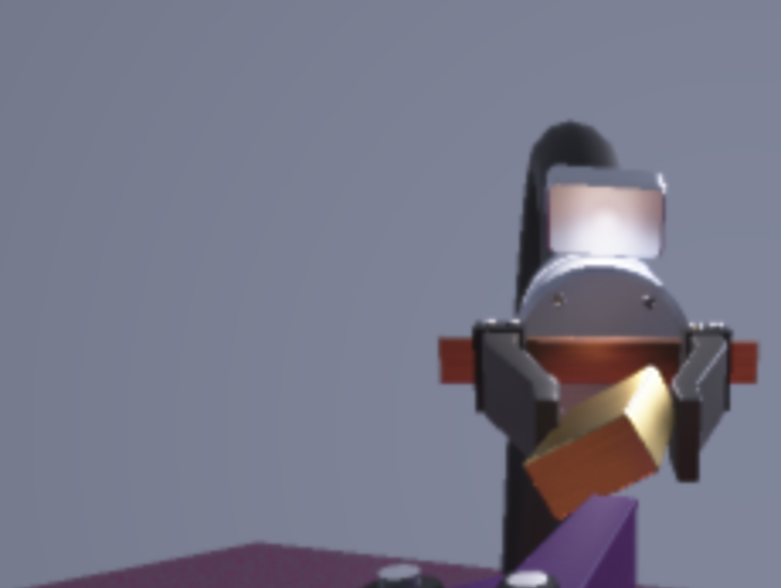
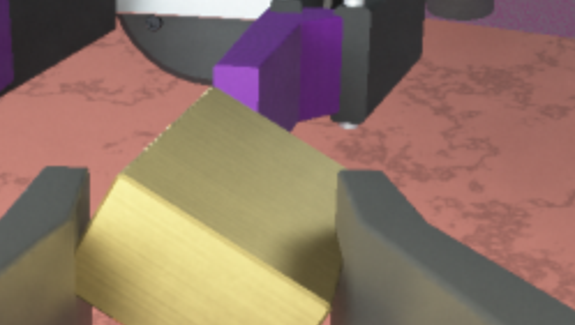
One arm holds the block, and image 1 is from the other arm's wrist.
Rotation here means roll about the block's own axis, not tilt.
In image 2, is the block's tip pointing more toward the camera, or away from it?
Away
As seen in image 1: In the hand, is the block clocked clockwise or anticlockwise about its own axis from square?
Anticlockwise
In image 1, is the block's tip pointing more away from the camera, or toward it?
Toward
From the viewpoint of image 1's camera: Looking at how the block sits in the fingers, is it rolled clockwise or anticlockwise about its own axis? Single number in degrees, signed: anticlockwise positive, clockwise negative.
29.4
